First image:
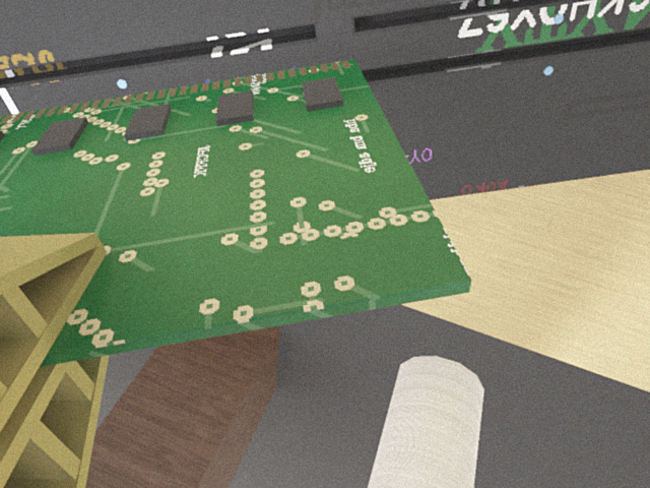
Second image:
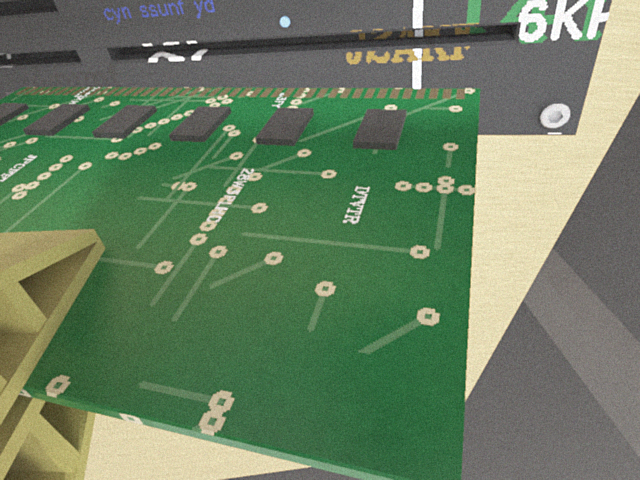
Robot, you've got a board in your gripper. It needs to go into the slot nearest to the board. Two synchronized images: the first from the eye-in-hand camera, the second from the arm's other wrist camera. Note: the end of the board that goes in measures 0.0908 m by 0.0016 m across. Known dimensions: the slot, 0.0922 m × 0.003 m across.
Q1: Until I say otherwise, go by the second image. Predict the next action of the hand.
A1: Tilt the board's tail end 3° right, pivoting on its leading end. Move the board 7 mm right and 1 mm up in the image. Then slide it straight in.

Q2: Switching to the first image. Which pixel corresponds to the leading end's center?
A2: (114, 101)

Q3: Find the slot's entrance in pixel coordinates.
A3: (113, 62)

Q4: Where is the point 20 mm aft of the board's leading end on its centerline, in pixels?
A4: (85, 153)

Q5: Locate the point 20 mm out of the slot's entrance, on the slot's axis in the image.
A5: (84, 97)

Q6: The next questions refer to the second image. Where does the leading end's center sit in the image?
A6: (218, 91)

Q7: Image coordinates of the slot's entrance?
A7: (289, 45)

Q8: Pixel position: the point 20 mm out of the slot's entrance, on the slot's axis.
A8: (260, 82)

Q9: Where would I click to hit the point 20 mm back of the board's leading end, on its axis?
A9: (161, 146)

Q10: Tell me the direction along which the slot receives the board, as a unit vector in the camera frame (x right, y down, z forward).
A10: [0.22, -0.65, 0.72]

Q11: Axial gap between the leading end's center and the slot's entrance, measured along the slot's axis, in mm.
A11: 24 mm

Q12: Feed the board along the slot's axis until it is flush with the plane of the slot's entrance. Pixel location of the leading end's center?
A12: (259, 46)

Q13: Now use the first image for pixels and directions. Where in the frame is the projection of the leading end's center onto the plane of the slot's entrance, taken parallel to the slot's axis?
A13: (144, 58)
